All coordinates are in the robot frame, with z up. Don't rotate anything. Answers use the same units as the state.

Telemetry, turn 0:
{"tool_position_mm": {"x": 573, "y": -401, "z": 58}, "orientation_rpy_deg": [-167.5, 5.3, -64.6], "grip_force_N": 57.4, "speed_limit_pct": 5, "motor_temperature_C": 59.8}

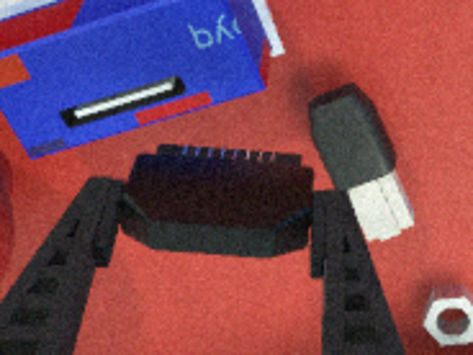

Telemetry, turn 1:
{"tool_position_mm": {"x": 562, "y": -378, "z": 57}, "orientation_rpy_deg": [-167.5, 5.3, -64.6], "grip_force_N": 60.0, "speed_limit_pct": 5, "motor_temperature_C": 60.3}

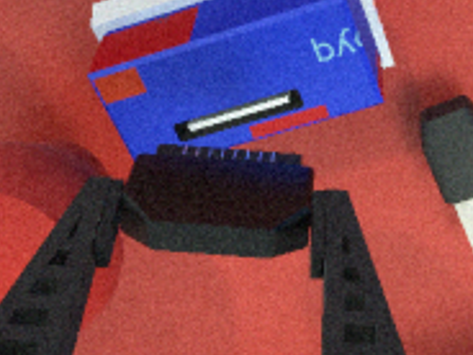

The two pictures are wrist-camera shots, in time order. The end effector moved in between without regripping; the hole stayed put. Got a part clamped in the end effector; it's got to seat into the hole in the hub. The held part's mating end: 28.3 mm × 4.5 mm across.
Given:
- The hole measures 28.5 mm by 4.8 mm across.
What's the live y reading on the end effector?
-378 mm

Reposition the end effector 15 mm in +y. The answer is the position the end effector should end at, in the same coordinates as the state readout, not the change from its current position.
{"x": 562, "y": -363, "z": 57}

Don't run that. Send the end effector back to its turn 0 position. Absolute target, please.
{"x": 573, "y": -401, "z": 58}
